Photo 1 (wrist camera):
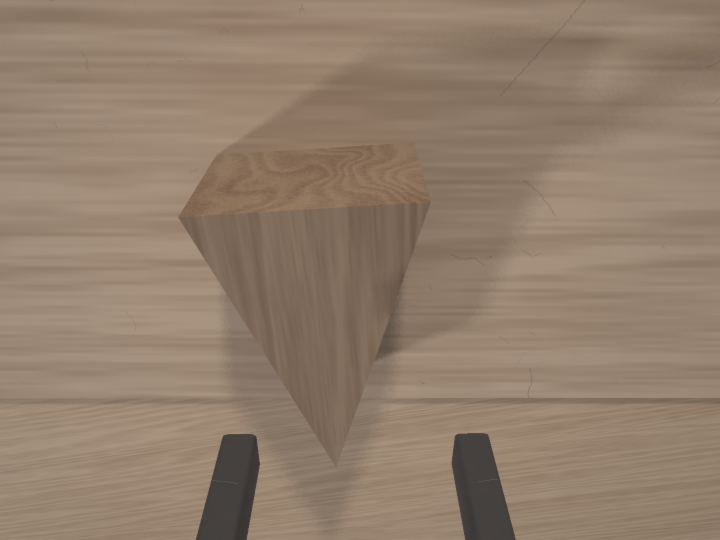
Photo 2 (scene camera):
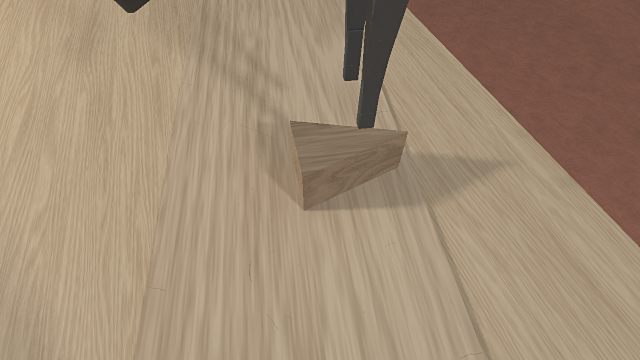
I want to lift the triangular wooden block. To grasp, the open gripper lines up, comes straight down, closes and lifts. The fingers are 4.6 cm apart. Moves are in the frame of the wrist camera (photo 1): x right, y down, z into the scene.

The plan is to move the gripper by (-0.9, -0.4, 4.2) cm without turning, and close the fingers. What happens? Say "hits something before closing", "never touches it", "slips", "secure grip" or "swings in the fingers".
secure grip
